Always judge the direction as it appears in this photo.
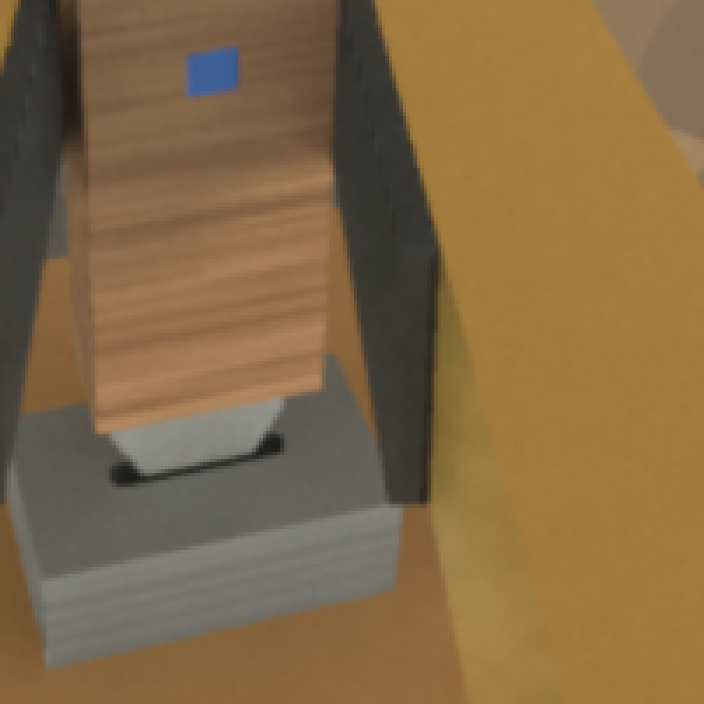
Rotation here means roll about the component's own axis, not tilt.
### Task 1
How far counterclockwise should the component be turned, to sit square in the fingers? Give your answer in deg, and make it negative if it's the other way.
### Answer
-15
